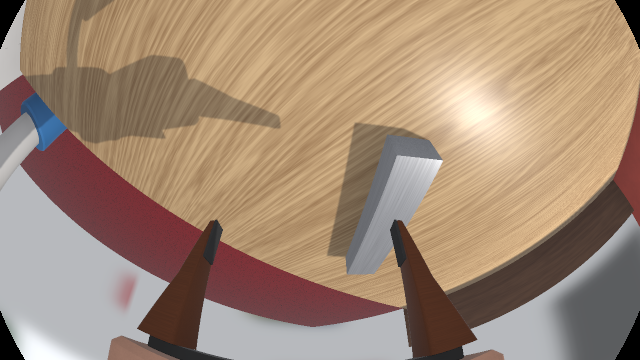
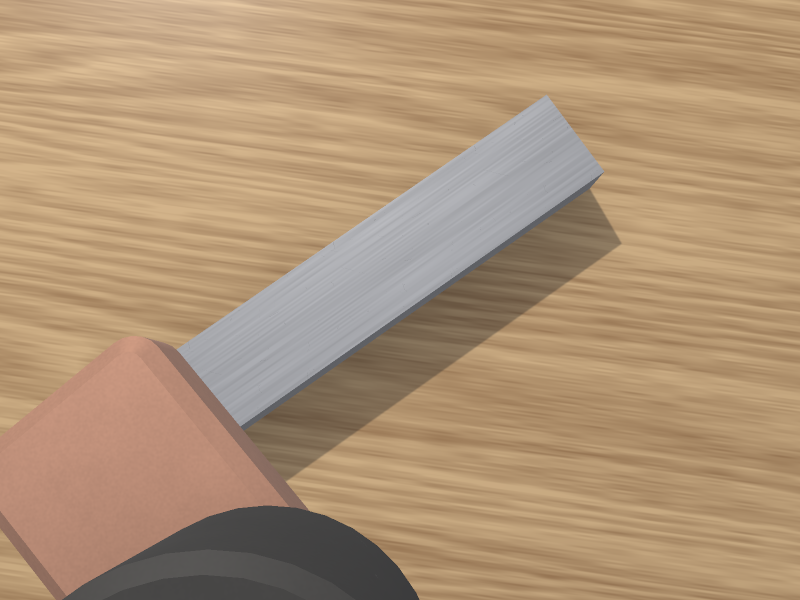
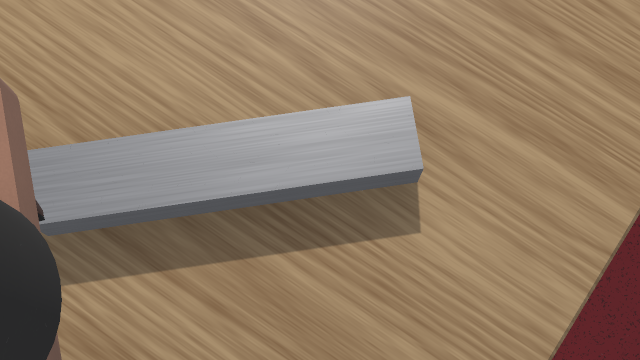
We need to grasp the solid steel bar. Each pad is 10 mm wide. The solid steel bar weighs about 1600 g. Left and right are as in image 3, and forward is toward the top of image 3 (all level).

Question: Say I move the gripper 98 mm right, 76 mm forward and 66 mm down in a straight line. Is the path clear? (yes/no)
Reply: no
